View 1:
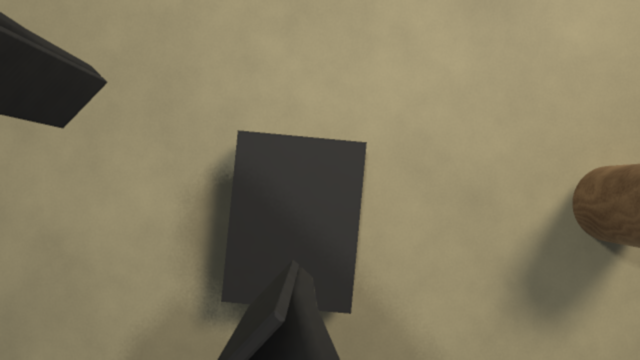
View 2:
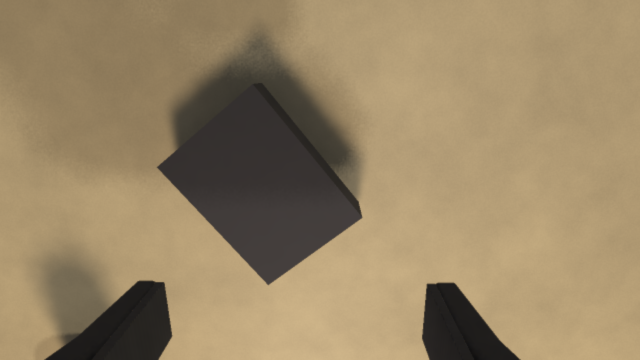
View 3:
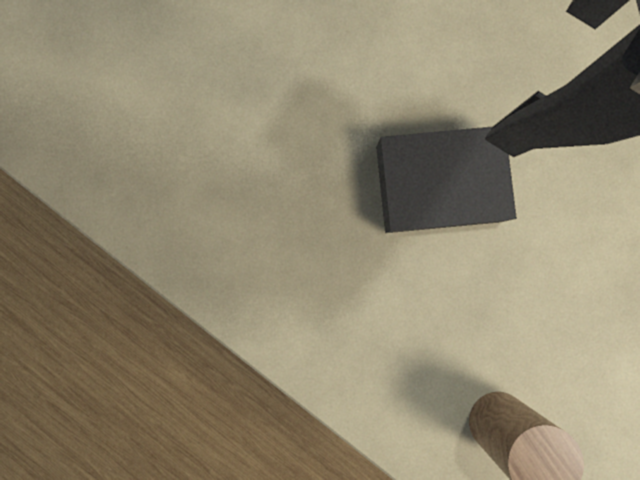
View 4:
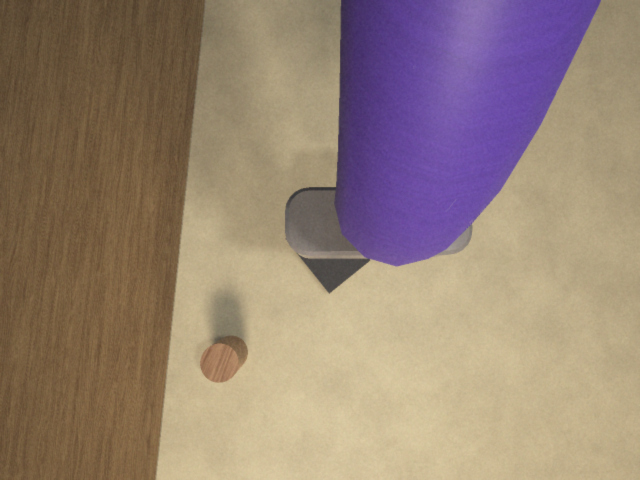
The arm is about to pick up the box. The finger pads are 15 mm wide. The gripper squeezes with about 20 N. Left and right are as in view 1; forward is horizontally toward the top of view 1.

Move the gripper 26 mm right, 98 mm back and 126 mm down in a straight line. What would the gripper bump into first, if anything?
The box
